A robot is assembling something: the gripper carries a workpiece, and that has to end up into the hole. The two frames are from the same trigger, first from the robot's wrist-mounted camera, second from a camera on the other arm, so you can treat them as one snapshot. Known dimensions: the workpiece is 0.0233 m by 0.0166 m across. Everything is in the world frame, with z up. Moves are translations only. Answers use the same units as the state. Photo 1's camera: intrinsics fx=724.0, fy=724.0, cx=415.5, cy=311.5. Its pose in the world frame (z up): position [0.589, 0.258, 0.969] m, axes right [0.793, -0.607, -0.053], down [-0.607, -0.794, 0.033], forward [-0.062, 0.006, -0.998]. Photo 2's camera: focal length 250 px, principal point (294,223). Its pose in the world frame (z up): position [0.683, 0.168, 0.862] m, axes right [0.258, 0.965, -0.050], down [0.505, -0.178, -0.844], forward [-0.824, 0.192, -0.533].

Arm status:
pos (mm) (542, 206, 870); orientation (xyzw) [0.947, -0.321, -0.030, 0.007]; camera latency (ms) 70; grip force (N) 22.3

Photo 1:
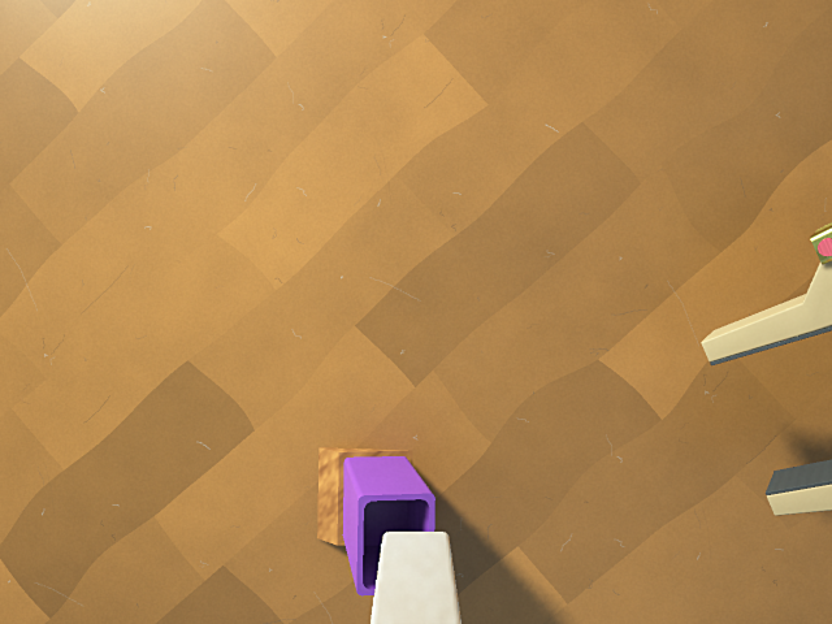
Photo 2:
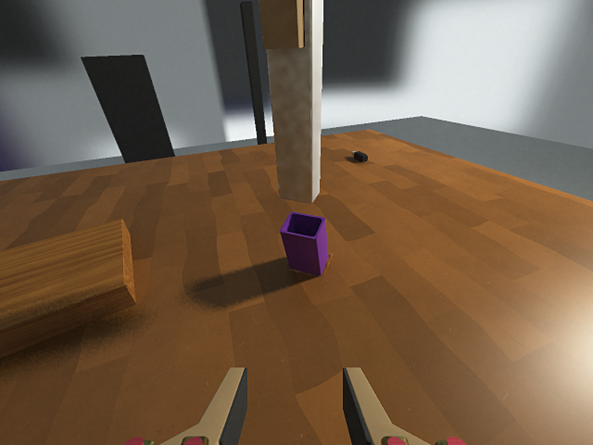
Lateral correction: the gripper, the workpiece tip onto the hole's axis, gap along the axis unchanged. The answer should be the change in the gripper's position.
(-1, -1, 0)
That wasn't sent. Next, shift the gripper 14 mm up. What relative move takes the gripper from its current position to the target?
(0, 0, 14)
